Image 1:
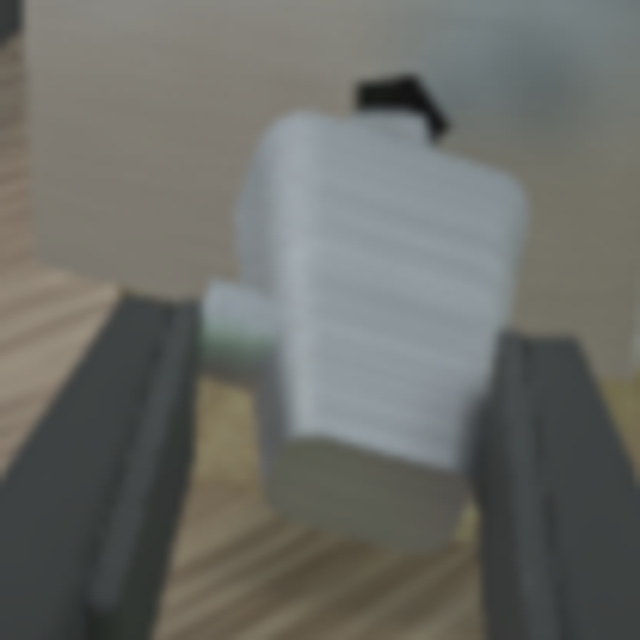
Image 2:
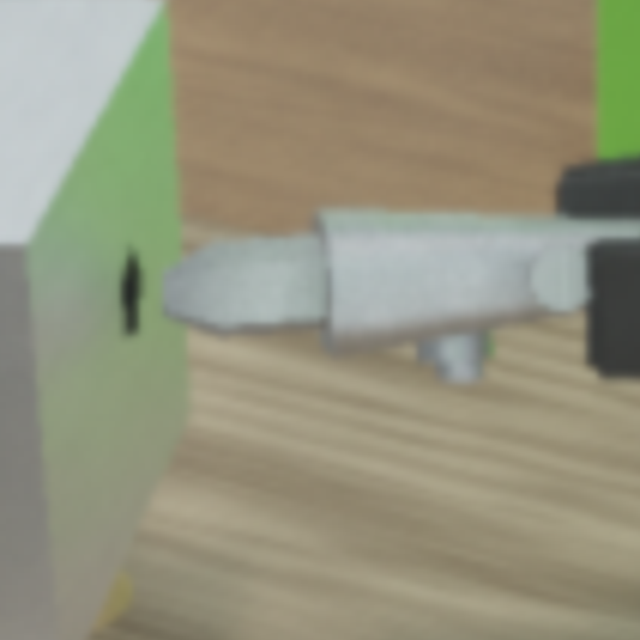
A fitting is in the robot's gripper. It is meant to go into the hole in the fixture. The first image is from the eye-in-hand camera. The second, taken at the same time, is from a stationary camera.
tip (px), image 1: [386, 132]
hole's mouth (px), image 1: [397, 119]
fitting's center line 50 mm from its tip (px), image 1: [373, 364]
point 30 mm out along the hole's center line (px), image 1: [309, 223]
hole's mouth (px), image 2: [131, 294]
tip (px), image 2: [163, 295]
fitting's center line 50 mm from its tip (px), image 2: [529, 268]
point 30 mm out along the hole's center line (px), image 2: [348, 301]
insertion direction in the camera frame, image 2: [-0.97, -0.08, 0.21]
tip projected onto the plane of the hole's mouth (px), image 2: [131, 294]
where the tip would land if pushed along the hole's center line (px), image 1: [397, 119]
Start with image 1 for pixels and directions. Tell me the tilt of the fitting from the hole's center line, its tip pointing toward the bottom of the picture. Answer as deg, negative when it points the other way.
-1
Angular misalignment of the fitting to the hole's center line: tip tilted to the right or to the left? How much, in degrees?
left, 16°
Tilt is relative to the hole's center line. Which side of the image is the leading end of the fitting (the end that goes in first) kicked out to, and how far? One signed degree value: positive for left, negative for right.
16°
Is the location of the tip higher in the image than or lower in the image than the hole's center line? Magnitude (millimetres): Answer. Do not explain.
0 mm
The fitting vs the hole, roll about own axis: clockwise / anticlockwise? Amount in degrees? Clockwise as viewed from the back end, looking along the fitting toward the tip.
clockwise, 18°
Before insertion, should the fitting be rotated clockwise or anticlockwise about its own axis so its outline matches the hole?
anticlockwise
